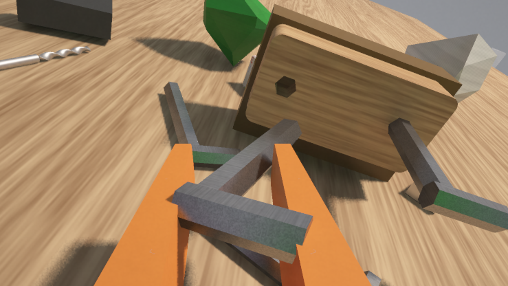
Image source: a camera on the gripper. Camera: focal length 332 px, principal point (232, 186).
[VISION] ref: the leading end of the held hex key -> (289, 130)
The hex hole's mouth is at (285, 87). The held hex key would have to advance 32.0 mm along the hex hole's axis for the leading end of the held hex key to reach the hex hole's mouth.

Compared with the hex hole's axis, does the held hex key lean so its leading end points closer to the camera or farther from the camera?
farther

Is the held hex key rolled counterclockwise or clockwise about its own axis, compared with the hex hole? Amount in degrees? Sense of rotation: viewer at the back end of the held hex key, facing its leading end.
17 deg counterclockwise

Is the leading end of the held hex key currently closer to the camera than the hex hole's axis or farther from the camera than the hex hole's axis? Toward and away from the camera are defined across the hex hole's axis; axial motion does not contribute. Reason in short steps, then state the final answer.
Leading end at (289, 130), hex hole at (285, 87)
Gap along the axis ≈ 32.0 mm
Pushed straight in, it lands at (288, 94)
Its miss has a component of 7.9 px farther from the camera
Scale that way ≈ 2.37 px/mm
Offset = 7.9 / 2.37 = 3.3 mm
Final answer: farther

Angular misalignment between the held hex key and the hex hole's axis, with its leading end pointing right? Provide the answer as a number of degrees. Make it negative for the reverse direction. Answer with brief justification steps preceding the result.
Leading end at (289, 130)
50 mm back along its center line: (221, 191)
If it were straight, that would be at (291, 237)
The difference has a component of 67.8 px left
At about 4.65 px/mm, that's 67.8 / 4.65 = 14.6 mm
Its back end leans asin(14.6 / 50) = 17° that way, so its leading end points right
Final answer: 17

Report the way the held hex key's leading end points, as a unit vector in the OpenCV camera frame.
[0.43, -0.39, 0.81]
